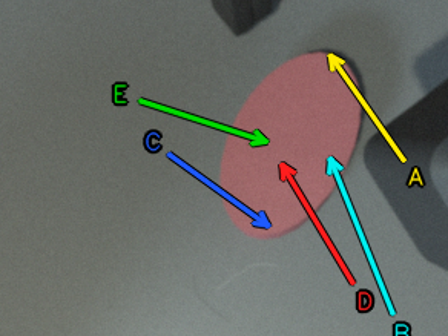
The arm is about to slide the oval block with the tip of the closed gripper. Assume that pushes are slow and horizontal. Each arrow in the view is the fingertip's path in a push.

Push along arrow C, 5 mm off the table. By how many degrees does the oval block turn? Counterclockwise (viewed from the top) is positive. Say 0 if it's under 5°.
36
